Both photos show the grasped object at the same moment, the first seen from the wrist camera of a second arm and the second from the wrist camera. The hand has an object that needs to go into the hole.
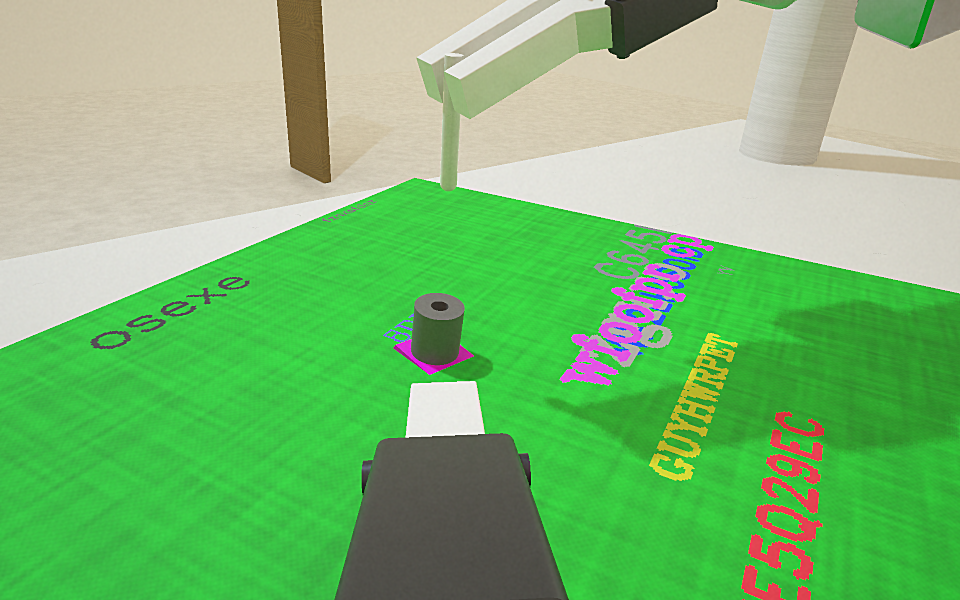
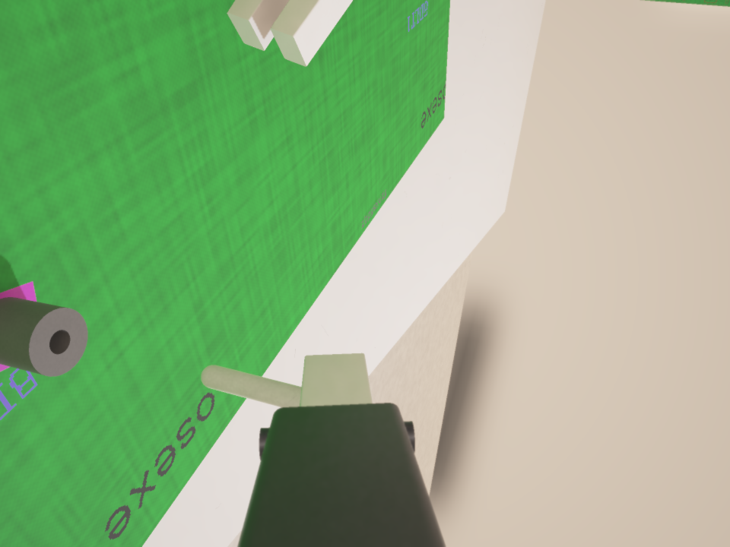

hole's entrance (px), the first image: [439, 306]
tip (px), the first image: [448, 191]
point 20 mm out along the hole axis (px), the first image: [444, 261]
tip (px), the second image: [203, 374]
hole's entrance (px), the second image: [60, 342]
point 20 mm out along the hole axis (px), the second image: [114, 354]
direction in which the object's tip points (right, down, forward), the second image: [-0.93, -0.17, 0.31]
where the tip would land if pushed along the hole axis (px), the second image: [63, 342]
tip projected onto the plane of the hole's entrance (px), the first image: [436, 306]

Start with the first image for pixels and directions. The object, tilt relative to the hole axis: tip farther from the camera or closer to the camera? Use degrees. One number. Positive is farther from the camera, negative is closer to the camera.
-1

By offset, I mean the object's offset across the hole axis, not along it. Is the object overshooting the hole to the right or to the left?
left

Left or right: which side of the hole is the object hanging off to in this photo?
left

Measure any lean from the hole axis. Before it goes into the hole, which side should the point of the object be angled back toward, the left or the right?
It should be angled back toward the left.

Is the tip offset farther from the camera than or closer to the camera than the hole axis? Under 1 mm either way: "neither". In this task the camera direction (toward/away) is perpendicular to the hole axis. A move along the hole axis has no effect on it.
neither
